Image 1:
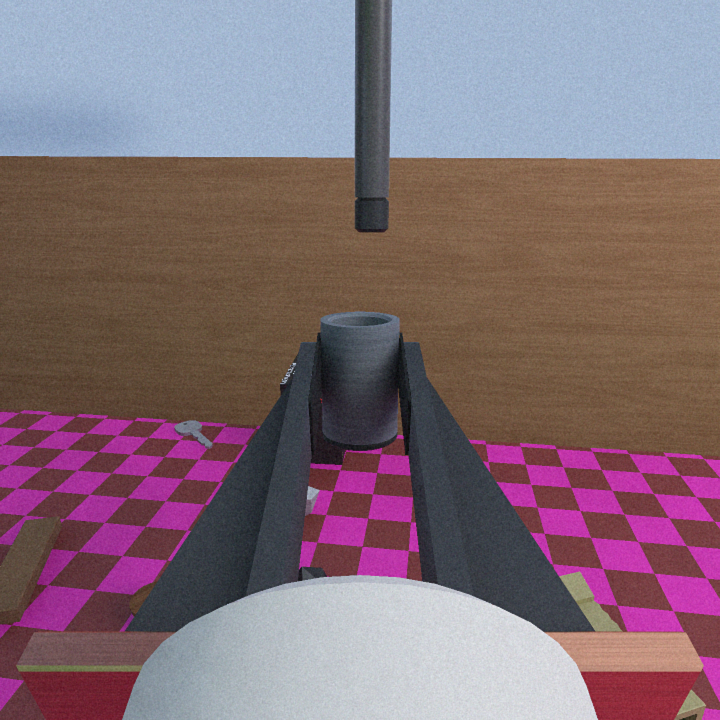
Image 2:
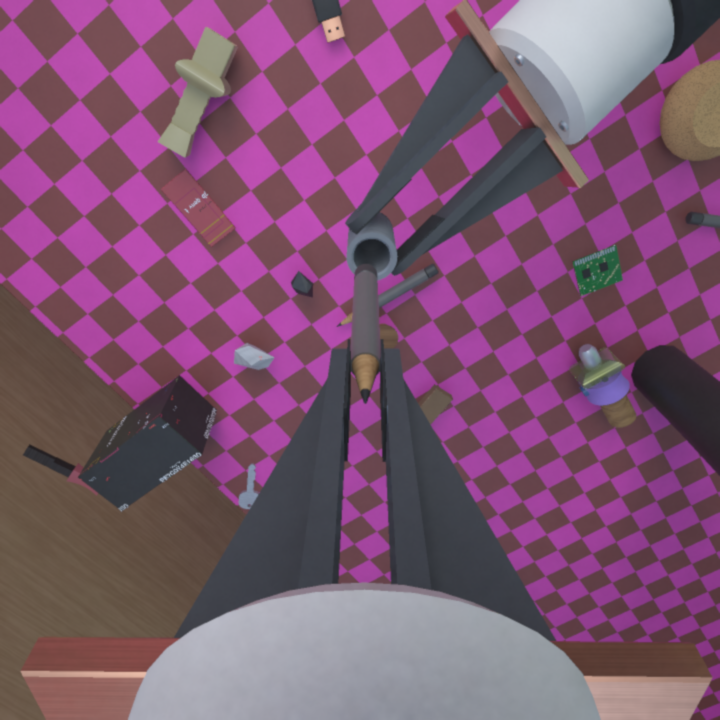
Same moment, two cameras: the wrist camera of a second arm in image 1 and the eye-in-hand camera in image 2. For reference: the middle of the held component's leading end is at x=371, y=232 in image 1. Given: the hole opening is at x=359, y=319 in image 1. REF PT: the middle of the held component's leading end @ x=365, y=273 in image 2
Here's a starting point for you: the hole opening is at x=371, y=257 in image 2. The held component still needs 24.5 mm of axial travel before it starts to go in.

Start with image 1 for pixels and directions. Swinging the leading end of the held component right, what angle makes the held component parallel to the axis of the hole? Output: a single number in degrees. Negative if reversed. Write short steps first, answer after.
Leading end at x=371, y=232
50 mm back along its center line: x=373, y=29
If it were straight, that would be at x=372, y=29
The difference has a component of 0.7 px right
At about 3.95 px/mm, that's 0.7 / 3.95 = 0.2 mm
Its back end leans asin(0.2 / 50) = 0° that way
=> 0

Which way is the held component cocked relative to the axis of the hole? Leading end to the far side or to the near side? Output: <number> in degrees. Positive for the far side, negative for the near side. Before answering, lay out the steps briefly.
If it were straight, the held component would be seen about 87° from end-on
It's seen about 87° from end-on
Its back end leans 87 - 87 = 0°
=> 0

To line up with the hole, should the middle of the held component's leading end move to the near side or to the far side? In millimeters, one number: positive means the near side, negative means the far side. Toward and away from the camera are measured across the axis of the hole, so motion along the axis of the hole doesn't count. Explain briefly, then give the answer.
Image 1: leading end at x=371, y=232, hole at x=359, y=319
Image 2: leading end at x=365, y=273, hole at x=371, y=257
Let g be the gap along the axis, d the offset away from image 1's camera, and s the offset to the right in image 1
s ≈ 3.2 mm
In image 1 it looks 24.1 mm out along the axis: 0.98 g + 0.2 d = 24.1
In image 2 it looks -2.7 mm across the axis (right is positive): -0.78 d - 0.63 s = -2.7
Solving: g = 24.4 mm, d = 0.9 mm
=> 0.9
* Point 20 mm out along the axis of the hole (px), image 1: x=359, y=248
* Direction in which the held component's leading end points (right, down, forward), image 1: [0.00, 0.96, 0.27]
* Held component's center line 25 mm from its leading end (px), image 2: x=365, y=298
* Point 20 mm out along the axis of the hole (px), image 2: x=372, y=274
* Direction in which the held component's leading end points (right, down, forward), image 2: [0.01, -0.51, 0.86]
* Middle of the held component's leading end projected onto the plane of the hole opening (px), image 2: x=365, y=253
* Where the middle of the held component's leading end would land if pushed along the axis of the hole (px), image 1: x=371, y=318
